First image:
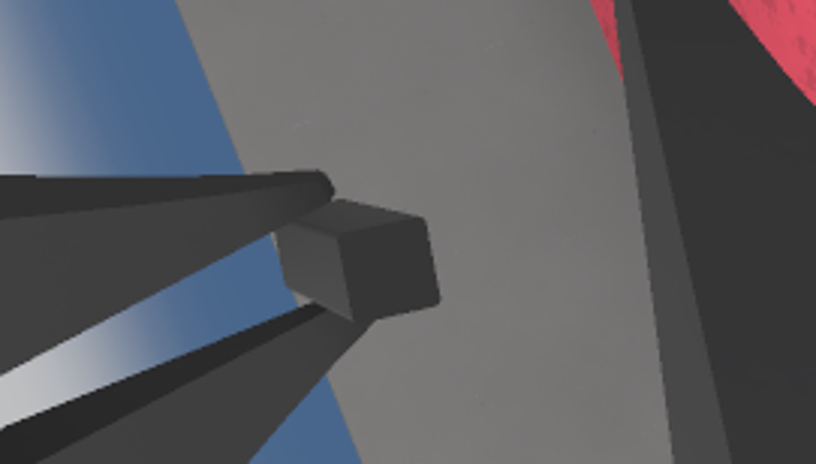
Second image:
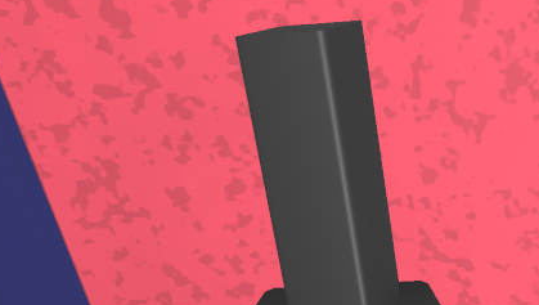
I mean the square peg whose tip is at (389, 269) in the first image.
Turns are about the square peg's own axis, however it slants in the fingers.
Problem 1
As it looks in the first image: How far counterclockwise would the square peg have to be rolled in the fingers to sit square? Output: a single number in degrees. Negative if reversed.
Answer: 19.7

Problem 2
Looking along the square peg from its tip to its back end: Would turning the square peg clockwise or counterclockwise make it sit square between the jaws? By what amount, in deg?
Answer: counterclockwise, 19.7°
